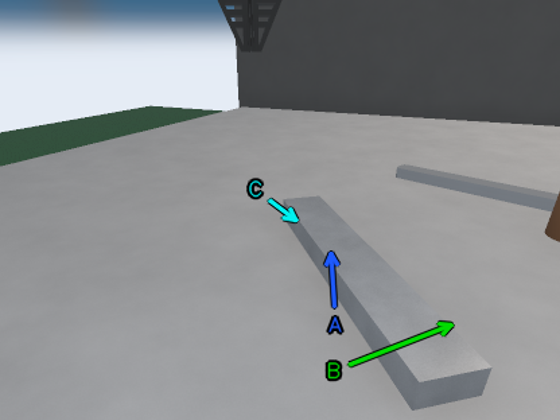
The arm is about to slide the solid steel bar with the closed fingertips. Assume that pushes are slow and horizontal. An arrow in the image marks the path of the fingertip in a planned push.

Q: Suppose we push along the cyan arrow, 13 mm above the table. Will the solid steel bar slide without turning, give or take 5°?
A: Yes
